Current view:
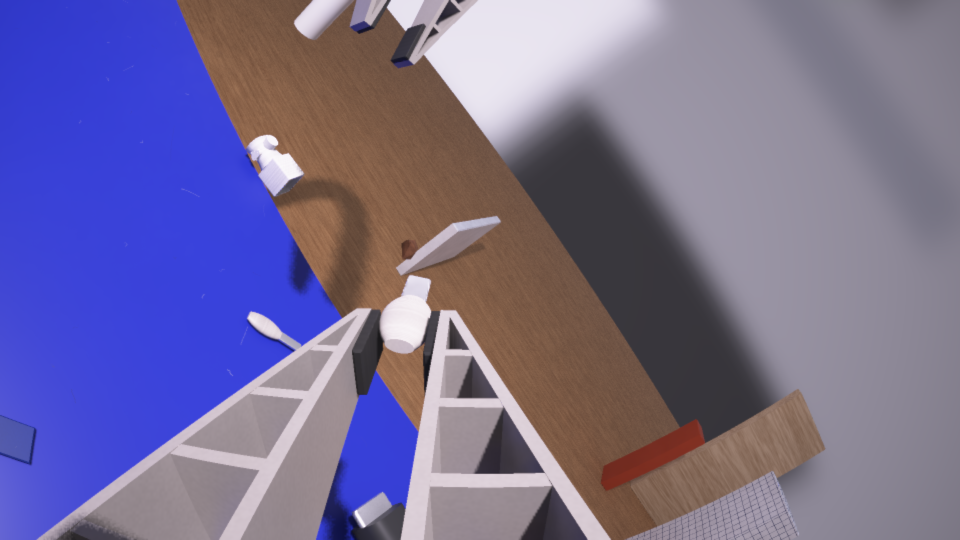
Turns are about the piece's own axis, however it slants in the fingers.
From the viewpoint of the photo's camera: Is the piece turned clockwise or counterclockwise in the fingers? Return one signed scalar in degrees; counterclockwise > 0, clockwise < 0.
-12

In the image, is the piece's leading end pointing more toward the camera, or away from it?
Away
